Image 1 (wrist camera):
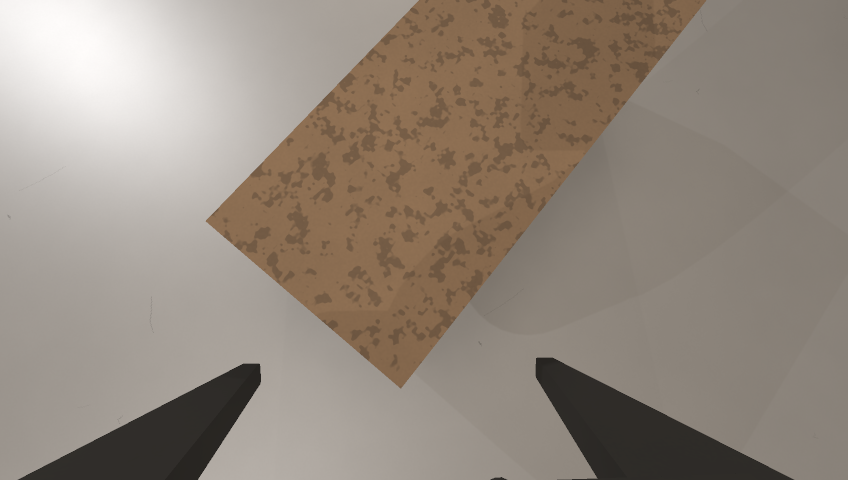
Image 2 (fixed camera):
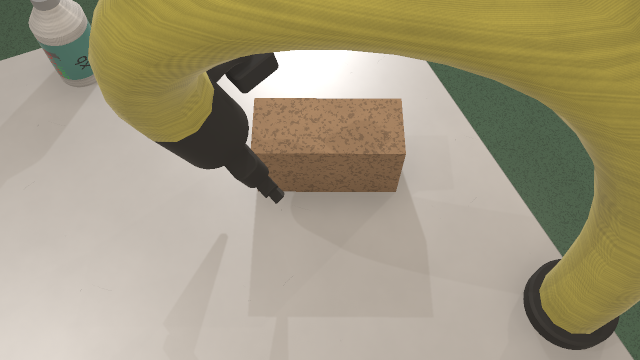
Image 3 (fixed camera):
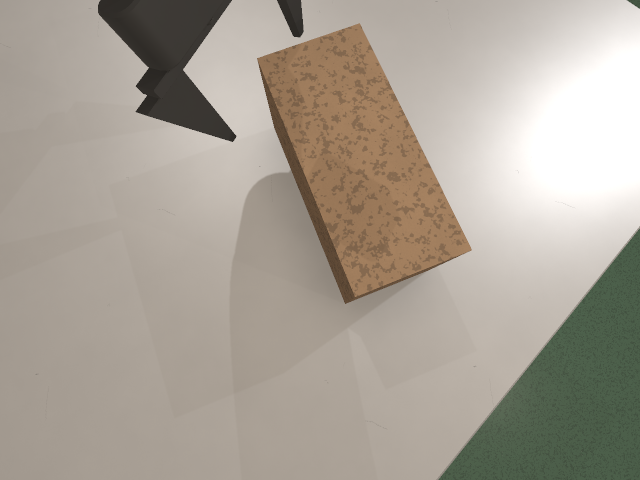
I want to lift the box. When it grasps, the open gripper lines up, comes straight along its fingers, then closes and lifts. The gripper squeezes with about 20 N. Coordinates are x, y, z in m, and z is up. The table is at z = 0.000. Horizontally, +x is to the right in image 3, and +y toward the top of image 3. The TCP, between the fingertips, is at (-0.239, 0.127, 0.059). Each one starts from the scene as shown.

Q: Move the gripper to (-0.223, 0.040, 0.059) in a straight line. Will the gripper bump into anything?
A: Yes.

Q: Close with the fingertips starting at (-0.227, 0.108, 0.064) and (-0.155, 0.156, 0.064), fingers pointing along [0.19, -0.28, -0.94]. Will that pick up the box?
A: No

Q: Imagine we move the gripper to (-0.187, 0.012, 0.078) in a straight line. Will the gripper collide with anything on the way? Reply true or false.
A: true

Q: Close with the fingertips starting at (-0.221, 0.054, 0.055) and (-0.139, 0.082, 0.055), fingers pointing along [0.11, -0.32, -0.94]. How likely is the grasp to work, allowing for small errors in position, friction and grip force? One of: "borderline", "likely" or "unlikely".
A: likely

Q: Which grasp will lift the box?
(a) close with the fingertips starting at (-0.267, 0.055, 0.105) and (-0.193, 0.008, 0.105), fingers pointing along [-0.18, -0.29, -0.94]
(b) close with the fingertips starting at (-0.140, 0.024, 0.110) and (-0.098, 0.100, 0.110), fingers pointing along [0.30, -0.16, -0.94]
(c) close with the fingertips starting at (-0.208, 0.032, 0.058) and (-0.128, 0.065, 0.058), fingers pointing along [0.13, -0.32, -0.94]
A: (c)

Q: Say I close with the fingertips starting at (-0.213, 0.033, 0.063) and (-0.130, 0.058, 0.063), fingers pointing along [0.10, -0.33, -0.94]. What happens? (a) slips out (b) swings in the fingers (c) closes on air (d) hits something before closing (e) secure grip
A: e

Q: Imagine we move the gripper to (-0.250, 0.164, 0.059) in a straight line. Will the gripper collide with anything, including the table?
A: No

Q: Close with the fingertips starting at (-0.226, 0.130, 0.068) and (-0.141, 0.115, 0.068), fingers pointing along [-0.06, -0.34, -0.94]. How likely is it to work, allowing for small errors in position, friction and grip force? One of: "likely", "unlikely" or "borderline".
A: unlikely

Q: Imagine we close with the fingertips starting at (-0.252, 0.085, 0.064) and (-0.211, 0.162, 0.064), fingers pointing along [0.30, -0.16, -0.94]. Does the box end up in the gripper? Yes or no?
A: No

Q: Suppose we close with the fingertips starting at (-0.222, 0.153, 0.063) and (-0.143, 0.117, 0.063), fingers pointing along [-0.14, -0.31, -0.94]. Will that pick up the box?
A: No.

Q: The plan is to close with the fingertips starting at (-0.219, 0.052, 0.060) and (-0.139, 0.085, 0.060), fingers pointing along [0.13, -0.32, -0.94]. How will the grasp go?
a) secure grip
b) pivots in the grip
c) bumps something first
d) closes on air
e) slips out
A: a

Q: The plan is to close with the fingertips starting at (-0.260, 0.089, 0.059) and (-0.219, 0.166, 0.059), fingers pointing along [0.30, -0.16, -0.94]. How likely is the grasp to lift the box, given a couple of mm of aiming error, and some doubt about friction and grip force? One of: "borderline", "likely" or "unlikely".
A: unlikely

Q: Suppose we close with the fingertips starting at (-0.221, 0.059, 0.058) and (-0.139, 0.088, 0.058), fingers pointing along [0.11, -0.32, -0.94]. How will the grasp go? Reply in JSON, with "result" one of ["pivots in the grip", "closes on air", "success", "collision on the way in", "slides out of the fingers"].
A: {"result": "success"}

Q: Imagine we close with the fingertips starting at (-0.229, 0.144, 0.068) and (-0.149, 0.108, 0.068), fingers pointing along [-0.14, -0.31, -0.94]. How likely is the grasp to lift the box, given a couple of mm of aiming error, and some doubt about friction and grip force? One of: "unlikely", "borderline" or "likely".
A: unlikely
